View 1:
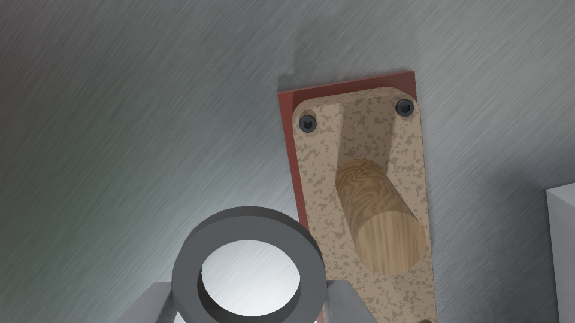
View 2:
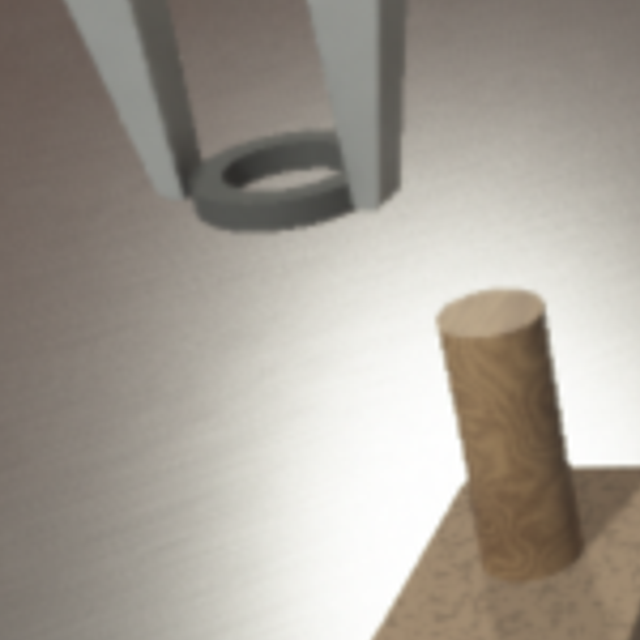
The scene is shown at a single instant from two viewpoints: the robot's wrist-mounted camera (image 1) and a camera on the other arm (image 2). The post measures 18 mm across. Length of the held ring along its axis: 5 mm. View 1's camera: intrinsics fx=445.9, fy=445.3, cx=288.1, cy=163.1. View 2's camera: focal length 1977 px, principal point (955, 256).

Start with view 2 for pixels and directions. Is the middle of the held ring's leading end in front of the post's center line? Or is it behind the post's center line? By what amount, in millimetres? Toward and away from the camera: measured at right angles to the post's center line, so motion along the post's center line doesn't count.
behind, 20.7 mm

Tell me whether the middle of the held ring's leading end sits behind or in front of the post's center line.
behind
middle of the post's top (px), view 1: (390, 243)
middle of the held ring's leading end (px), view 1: (251, 273)
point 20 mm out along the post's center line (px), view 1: (412, 286)
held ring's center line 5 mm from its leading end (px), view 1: (249, 286)
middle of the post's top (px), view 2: (490, 311)
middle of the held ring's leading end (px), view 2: (293, 194)
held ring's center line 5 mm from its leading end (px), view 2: (287, 166)
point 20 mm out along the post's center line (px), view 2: (471, 201)
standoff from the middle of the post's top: 18.4 mm
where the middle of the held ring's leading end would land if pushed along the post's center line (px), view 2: (315, 292)
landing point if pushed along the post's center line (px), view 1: (256, 235)
